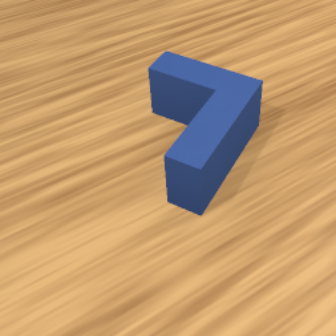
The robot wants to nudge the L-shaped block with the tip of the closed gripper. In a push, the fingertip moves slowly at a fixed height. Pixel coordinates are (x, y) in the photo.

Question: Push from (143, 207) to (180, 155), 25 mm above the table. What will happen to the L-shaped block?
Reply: It slides along with almost no turn.
